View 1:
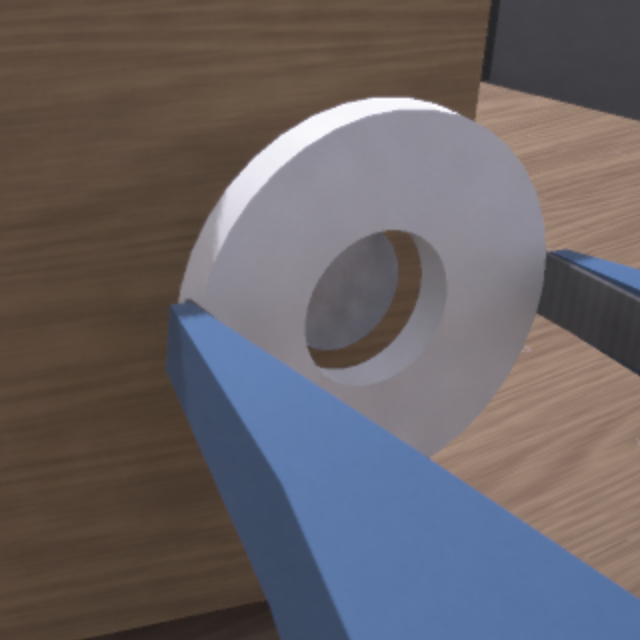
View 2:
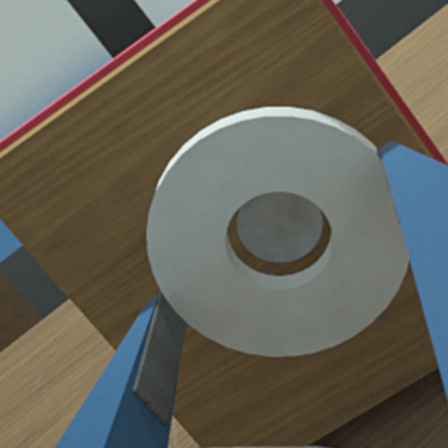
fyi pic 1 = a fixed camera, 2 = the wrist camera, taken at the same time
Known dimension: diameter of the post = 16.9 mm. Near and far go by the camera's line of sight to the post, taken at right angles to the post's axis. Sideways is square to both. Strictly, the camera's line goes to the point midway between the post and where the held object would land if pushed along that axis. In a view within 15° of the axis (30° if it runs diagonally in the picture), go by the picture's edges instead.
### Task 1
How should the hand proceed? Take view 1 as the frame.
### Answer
It's lined up and straight, so push it straight on.

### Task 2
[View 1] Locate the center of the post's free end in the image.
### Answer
(341, 287)

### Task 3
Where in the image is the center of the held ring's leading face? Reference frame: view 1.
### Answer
(352, 294)

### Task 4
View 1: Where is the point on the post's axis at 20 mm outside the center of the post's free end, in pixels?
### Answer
(432, 344)

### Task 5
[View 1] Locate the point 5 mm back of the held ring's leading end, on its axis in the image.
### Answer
(374, 308)

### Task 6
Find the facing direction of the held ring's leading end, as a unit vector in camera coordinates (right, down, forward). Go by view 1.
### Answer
[-0.38, -0.43, 0.82]

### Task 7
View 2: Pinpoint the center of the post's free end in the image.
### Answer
(279, 223)

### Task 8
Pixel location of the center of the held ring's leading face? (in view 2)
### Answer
(279, 229)

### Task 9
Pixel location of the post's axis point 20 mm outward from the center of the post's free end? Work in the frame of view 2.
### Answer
(278, 270)

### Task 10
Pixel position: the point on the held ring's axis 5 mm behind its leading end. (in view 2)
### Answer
(279, 240)

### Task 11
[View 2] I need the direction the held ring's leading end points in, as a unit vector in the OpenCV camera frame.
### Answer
[0.00, -0.30, 0.96]

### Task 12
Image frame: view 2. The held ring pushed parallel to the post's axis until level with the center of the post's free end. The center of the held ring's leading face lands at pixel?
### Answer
(279, 223)

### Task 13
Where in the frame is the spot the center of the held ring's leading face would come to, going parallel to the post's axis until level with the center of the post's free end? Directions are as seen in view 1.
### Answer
(341, 287)

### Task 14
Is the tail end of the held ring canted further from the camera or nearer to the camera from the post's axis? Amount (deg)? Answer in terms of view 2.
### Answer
0 degrees
